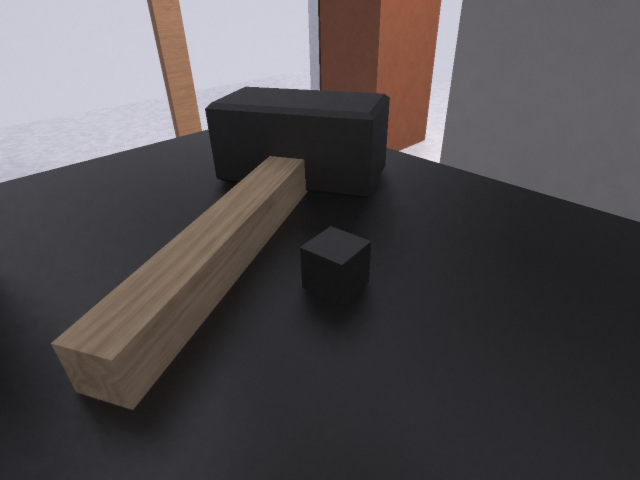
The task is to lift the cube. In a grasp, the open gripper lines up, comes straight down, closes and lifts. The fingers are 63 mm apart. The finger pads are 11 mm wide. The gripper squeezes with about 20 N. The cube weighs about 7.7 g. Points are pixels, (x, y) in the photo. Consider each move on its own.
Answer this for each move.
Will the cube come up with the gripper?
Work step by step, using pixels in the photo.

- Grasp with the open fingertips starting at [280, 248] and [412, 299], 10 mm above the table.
Way in: clear.
The fingers overlap it by 10 mm from their tips.
Width at the pads: 20 mm
Once gripped, the pads press on it head-on.
Weight: about 7.7 g
Center of mass: [335, 264], 3 mm horizontally from the middle of where it's gripped
The pads can hold that.
Answer: Yes.

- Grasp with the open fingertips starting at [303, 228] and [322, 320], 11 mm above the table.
Way in: clear.
The fingers overlap it by 9 mm from their tips.
They meet a corner or a slope.
That's too steep for friction to hold.
Answer: No.
